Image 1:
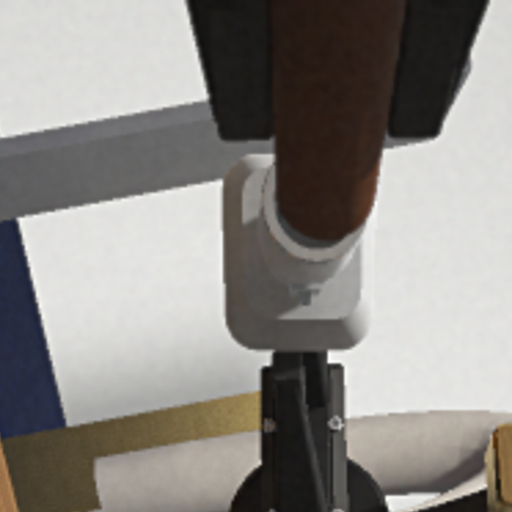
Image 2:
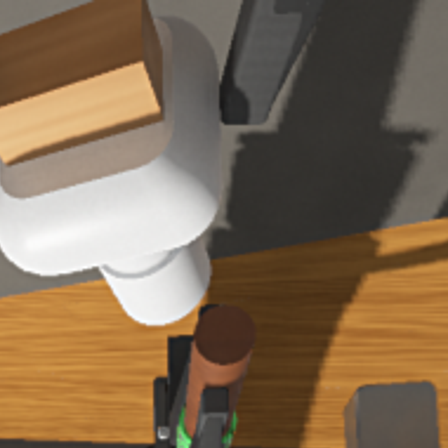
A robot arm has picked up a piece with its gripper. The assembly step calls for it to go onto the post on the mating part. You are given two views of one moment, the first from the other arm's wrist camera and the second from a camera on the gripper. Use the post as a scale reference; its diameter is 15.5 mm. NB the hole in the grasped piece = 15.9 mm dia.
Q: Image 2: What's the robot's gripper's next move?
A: Swing the piece's rear end 16° to the right, pivoting on its leading end. Move the piece 1.53 cm to the right and 0.18 cm away from the viewer. Then slide it straight on.

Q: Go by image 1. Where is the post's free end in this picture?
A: (325, 190)

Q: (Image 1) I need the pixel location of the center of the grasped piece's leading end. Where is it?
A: (316, 201)

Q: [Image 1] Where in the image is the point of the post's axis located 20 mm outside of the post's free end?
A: (321, 259)

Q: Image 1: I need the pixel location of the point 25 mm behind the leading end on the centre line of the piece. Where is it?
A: (304, 238)

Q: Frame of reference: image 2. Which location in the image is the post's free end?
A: (224, 334)

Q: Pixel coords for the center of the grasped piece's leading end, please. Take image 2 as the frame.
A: (164, 280)

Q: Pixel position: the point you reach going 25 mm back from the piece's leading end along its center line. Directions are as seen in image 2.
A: (129, 208)

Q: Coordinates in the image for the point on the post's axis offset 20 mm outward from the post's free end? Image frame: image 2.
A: (232, 296)

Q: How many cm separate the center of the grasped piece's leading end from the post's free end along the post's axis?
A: 2.87 cm

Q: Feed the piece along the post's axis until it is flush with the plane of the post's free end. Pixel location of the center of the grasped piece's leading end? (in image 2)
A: (162, 337)

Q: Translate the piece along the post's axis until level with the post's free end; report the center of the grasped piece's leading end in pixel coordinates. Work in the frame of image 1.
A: (321, 90)

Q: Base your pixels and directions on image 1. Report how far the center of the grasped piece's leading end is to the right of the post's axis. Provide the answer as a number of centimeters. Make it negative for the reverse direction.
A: -0.14

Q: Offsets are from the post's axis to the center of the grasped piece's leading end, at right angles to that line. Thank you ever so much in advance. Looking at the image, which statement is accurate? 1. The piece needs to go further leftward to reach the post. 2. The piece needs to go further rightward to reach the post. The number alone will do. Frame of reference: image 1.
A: 2
